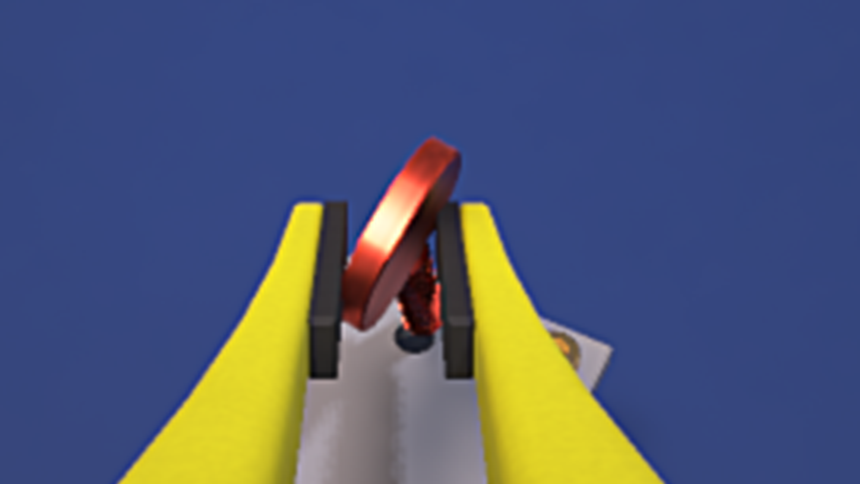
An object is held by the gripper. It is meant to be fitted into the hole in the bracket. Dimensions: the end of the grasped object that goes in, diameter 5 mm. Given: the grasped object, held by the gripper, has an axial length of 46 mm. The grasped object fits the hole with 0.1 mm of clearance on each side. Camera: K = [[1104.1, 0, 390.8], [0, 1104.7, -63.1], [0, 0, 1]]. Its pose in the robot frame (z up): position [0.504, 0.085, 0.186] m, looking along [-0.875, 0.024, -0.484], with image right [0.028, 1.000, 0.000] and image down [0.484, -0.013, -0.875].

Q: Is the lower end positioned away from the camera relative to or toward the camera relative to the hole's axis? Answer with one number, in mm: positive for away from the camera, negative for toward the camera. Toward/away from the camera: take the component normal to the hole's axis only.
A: 0.7
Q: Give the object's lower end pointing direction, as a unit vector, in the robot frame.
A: [-0.52, 0.09, -0.85]
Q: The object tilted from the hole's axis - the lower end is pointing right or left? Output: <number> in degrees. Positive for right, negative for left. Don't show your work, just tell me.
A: 3
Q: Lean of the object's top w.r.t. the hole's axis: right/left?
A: Left
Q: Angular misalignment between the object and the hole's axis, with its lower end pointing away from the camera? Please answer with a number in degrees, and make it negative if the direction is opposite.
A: 31
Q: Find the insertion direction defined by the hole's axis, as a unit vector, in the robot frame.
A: [0.00, 0.00, -1.00]
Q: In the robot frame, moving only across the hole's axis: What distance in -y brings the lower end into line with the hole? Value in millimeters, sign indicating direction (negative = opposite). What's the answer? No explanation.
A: 1.1
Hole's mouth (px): (414, 337)
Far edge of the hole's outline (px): (414, 320)
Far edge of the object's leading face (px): (423, 297)
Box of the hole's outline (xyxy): [393, 320, 435, 354]
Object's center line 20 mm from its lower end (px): (413, 281)
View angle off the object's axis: 11 deg
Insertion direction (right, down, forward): [0.00, 0.87, 0.48]
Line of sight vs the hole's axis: 41 deg
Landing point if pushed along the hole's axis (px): (423, 333)
